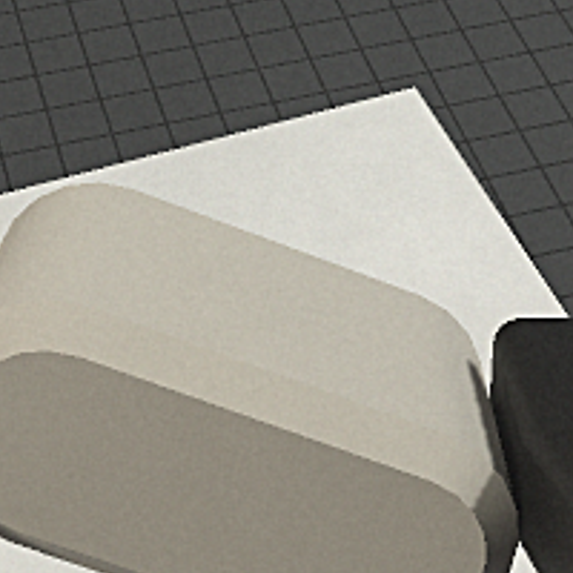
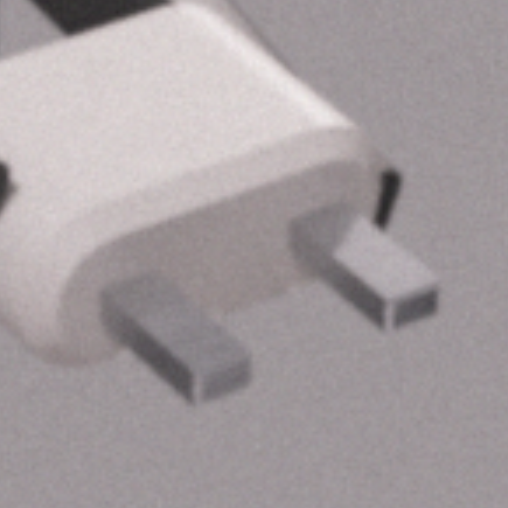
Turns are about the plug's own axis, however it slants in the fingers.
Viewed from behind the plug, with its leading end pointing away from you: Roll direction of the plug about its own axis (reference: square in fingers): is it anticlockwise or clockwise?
Clockwise
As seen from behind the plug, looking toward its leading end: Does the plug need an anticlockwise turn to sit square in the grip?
Yes
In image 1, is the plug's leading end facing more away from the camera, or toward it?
Away
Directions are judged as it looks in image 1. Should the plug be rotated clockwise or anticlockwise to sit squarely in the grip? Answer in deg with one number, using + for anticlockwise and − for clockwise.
21
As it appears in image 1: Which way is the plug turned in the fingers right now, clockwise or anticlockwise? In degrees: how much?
Clockwise, 21°
